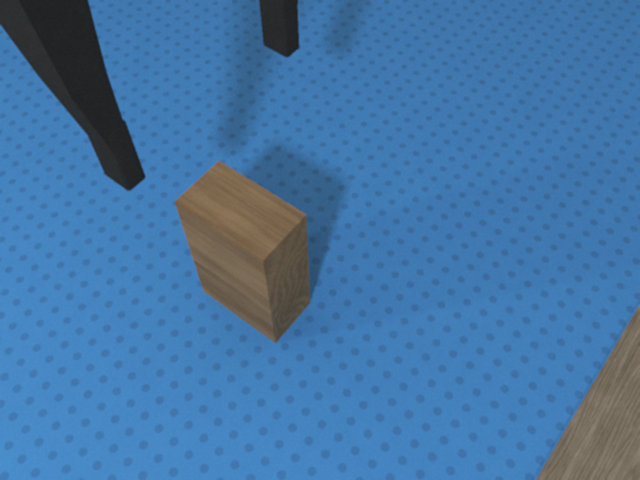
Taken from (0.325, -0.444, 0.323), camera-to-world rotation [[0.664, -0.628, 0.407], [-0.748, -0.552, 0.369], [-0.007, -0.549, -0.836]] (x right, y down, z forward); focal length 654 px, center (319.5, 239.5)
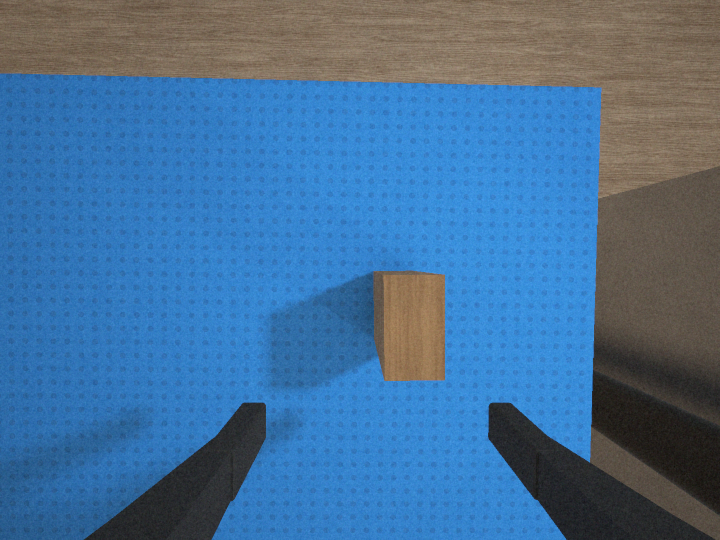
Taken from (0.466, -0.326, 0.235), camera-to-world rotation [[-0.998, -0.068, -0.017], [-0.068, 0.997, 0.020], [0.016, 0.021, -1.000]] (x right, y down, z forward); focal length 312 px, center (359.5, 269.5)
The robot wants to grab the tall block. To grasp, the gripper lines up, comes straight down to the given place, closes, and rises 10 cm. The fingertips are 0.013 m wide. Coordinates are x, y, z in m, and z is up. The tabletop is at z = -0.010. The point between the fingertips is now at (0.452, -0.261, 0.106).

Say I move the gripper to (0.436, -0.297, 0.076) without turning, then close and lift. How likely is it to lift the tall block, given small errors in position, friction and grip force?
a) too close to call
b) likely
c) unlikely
a

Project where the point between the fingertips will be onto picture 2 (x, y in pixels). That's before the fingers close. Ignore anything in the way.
(408, 324)

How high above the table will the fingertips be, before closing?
0.086 m

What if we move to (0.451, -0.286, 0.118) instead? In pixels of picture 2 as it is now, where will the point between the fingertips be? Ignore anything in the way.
(387, 371)

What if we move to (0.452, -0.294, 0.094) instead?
(380, 336)

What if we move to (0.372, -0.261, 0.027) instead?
(487, 369)

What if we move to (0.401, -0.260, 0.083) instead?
(475, 405)
